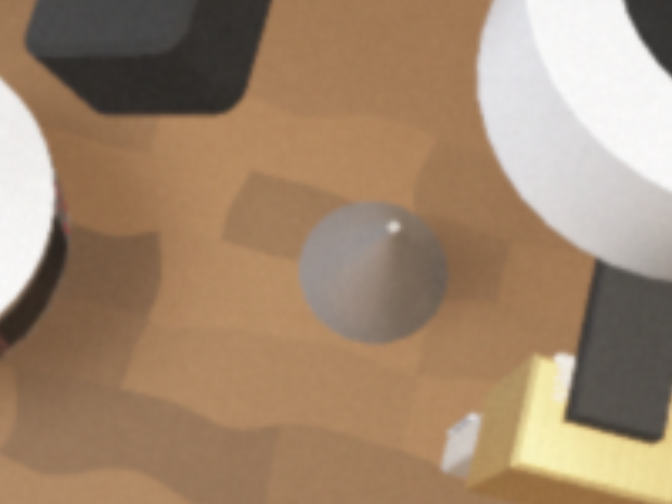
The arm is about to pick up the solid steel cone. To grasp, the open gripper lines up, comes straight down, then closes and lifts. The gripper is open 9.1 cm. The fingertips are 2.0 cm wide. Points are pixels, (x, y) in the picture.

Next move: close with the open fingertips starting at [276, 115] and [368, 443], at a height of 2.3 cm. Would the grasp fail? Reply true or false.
true
